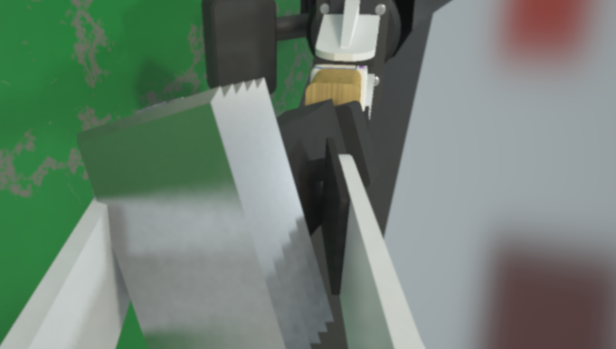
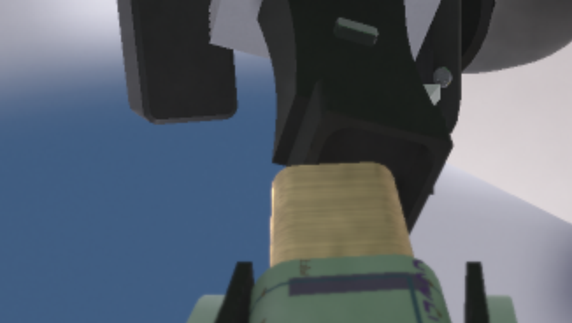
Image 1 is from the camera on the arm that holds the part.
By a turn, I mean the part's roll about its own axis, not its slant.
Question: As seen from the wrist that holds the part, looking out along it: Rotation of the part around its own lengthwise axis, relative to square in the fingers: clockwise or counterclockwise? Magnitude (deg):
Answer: counterclockwise, 18°
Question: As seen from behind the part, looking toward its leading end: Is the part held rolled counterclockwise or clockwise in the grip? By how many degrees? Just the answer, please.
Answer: counterclockwise, 18°
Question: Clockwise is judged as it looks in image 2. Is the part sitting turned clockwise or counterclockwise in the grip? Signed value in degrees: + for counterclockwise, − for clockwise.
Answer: -18
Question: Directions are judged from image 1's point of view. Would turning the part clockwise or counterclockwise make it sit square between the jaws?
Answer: clockwise
